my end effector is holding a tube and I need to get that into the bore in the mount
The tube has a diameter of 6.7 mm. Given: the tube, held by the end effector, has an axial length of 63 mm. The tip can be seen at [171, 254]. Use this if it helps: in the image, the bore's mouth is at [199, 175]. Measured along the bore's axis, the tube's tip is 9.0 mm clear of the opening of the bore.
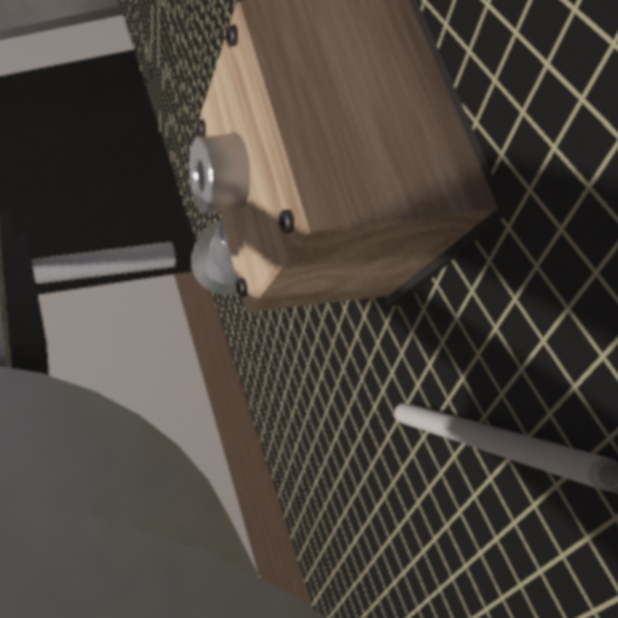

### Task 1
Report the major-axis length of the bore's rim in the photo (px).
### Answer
33 px
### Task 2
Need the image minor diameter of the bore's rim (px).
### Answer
9 px
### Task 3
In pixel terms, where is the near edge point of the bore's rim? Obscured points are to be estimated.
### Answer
[203, 174]
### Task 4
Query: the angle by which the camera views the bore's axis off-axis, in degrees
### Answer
75°
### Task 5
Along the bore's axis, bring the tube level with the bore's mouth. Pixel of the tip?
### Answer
[205, 250]
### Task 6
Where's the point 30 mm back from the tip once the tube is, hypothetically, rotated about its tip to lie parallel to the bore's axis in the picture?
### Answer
[60, 268]
